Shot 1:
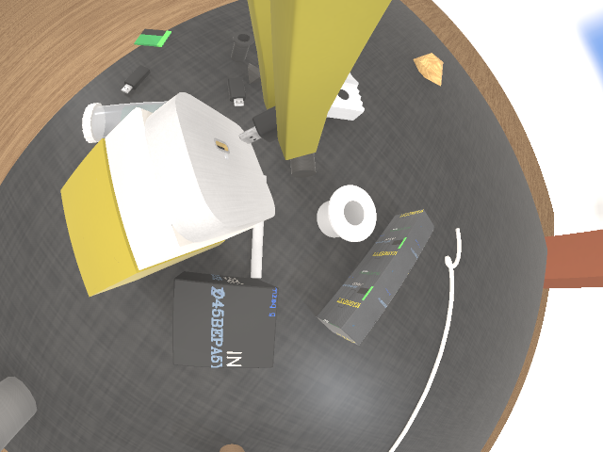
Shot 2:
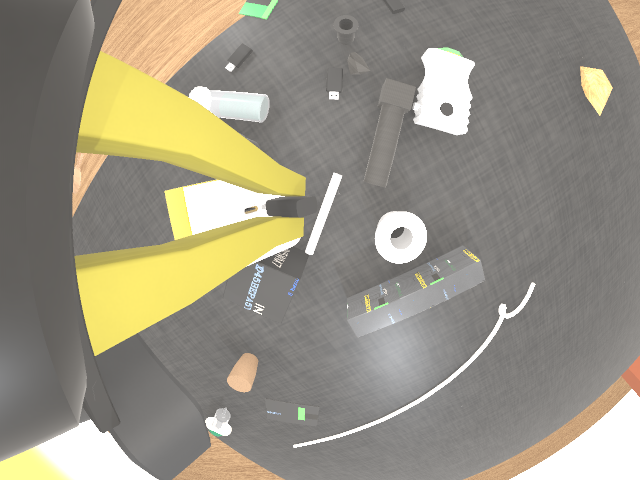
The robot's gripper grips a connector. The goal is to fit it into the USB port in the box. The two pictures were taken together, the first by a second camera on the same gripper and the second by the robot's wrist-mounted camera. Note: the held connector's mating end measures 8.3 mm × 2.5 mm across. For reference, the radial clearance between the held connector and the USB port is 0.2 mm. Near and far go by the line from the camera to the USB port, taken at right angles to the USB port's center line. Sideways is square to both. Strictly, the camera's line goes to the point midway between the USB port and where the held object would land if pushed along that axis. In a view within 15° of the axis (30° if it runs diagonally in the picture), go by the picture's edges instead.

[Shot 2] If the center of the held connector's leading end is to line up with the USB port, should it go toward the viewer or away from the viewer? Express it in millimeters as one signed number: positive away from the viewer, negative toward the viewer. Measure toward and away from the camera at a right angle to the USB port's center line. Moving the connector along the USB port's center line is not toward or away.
-6
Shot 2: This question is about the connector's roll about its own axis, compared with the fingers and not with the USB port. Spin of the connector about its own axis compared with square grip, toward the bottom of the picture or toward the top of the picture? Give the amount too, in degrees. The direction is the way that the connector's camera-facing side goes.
Down, 14 degrees
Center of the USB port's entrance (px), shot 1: (222, 146)
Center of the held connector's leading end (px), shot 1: (243, 139)
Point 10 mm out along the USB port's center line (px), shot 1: (247, 132)
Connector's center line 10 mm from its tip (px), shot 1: (268, 127)
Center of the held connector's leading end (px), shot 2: (267, 205)
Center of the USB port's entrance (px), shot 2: (251, 209)
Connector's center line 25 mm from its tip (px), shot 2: (302, 206)
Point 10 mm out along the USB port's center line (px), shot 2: (262, 210)
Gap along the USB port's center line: 6 mm
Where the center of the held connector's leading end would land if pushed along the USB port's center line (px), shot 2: (260, 205)
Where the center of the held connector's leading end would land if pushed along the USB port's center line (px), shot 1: (229, 147)
